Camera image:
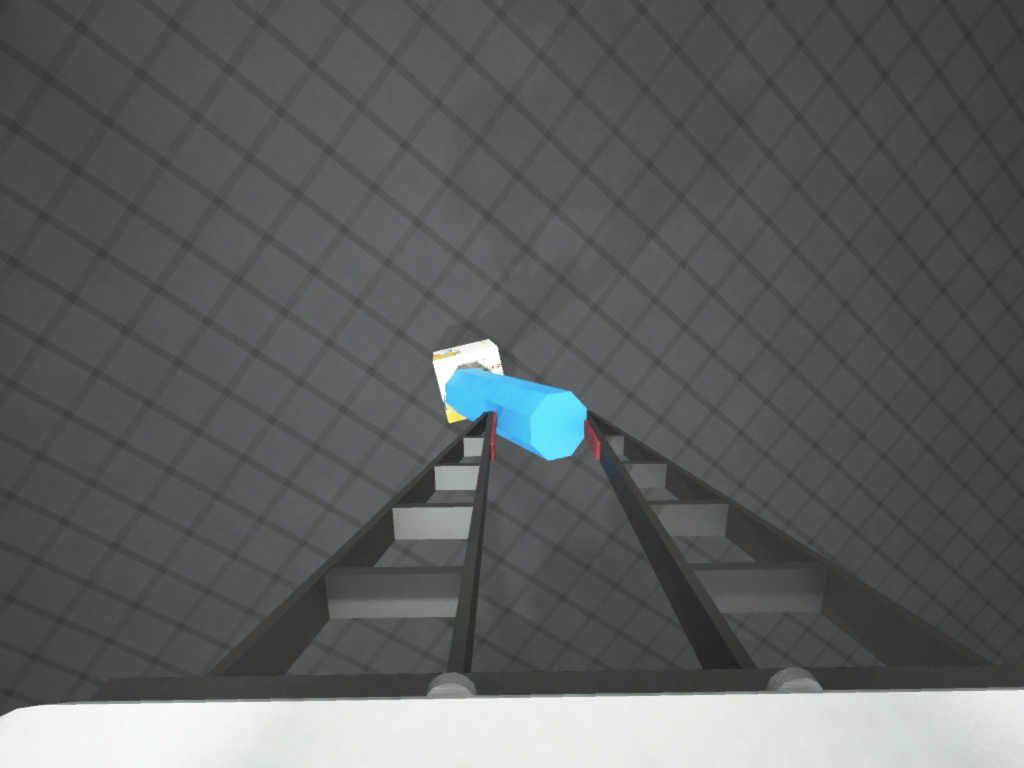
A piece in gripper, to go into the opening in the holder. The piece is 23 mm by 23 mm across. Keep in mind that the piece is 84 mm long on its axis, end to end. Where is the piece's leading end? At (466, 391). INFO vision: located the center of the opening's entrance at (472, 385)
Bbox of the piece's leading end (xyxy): [445, 368, 487, 413]
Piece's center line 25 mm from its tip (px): (487, 398)
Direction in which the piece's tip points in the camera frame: [-0.47, -0.13, 0.87]
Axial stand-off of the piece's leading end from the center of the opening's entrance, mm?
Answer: Hard to tell when looking along the axis: roughly 0 to 17 mm. A side view would help.
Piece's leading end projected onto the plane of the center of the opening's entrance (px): (465, 388)
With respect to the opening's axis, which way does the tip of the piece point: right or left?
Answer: Left
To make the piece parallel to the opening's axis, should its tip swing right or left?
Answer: Right
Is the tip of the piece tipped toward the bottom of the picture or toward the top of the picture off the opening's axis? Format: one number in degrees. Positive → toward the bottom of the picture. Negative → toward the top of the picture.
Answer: 3
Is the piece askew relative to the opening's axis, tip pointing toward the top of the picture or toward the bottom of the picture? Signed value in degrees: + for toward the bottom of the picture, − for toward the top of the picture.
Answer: 3
